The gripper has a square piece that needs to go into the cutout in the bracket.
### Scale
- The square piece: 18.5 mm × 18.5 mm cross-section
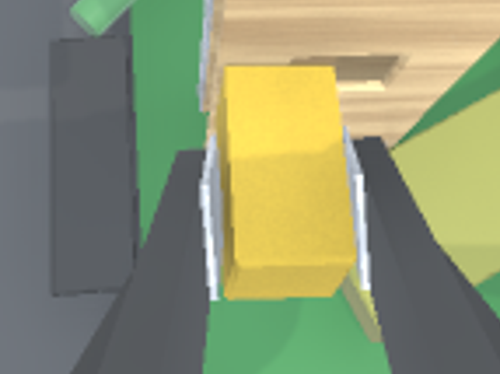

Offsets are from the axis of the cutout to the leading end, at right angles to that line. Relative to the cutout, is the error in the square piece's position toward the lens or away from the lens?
Toward the lens
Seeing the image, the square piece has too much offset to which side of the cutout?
The left
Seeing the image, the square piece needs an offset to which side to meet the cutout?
The right
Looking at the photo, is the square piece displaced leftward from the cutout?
Yes
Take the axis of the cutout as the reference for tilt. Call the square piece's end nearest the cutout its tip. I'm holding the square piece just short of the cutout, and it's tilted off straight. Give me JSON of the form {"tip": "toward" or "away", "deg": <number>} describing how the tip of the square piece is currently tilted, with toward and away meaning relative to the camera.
{"tip": "away", "deg": 11}
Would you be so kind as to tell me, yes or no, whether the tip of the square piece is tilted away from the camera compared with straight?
Yes
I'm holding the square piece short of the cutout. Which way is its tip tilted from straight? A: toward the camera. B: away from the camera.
B
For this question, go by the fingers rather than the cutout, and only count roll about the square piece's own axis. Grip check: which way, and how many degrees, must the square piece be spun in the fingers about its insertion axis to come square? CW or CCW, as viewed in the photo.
CCW 10°
